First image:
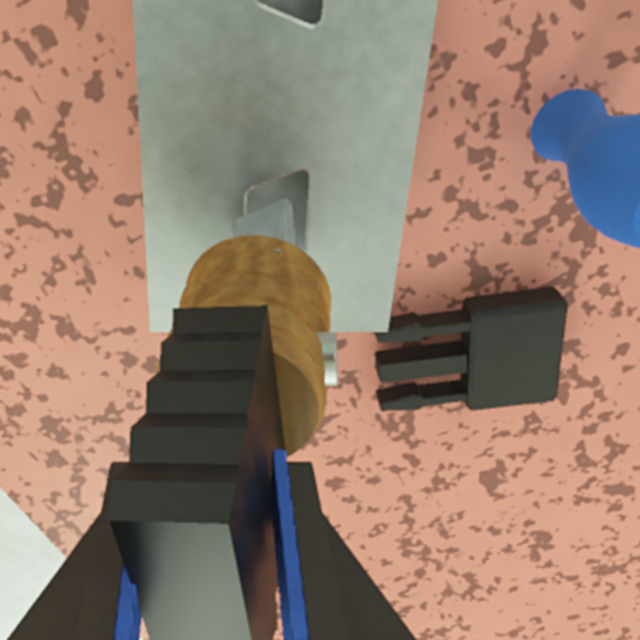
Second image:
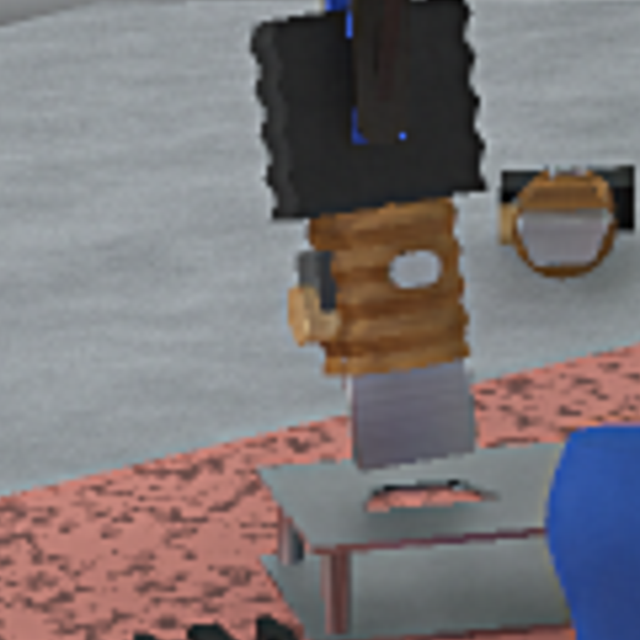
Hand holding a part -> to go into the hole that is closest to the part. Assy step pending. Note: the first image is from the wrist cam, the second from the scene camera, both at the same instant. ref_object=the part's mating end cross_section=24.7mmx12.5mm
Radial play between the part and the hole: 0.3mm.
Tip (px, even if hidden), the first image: (266, 251)
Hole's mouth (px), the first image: (276, 226)
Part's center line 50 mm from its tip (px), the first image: (235, 413)
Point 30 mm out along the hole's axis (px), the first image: (288, 297)
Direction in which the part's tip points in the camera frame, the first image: [0.16, -0.58, 0.80]
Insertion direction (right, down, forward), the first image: [0.00, -0.53, 0.85]
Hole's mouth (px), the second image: (424, 494)
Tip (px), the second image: (407, 459)
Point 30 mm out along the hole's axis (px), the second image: (423, 341)
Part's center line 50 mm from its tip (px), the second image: (378, 199)
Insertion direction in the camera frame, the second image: [0.09, 0.94, 0.32]
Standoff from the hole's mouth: 6.4 mm
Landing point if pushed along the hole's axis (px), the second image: (407, 491)
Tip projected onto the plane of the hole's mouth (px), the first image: (265, 237)
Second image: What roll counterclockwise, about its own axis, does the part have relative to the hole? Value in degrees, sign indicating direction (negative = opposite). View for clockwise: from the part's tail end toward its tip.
+8
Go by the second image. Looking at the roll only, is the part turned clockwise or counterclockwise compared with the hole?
Counterclockwise
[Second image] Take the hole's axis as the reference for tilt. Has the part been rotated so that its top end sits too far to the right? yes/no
no
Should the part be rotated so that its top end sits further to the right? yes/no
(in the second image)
yes
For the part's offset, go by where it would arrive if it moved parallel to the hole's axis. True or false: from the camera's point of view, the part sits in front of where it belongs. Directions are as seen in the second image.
False
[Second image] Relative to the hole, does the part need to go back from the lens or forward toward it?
Forward toward the lens, 1.7 mm.
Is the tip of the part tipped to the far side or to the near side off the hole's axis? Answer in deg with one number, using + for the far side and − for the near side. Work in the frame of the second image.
-8
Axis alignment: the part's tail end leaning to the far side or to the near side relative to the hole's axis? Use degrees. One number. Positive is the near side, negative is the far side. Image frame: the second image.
-8
